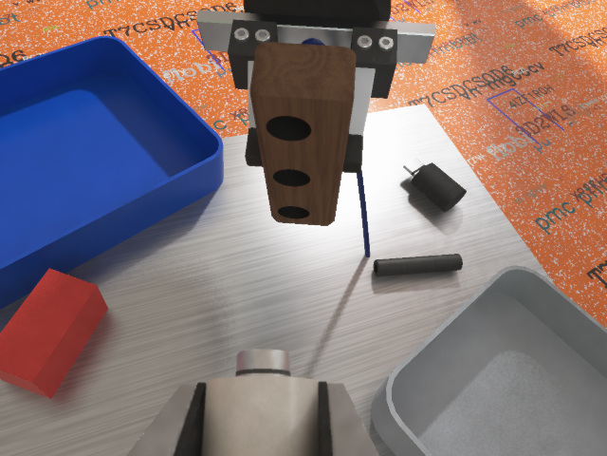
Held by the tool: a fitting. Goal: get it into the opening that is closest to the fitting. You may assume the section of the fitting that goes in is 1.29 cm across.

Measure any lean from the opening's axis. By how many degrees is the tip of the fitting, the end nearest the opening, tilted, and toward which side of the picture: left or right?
4.7° to the left
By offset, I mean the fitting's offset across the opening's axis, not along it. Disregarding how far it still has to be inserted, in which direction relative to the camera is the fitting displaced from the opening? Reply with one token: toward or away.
toward
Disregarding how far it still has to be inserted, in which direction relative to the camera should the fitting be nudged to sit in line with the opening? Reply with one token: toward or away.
away
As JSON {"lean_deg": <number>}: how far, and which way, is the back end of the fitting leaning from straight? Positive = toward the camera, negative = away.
{"lean_deg": 3.9}
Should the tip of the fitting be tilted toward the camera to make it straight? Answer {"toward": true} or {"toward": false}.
{"toward": true}
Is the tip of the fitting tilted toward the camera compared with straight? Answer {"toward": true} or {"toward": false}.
{"toward": false}
